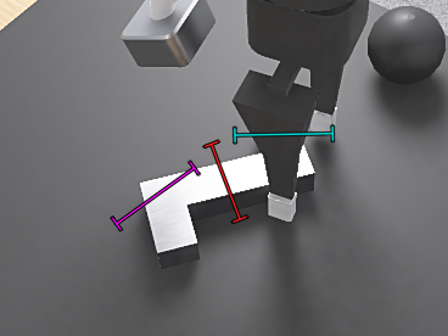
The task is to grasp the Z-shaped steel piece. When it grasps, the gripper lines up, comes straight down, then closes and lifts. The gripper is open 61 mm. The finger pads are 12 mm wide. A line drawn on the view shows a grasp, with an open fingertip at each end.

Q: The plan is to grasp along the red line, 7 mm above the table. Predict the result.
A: It's held firmly, and lifts cleanly.
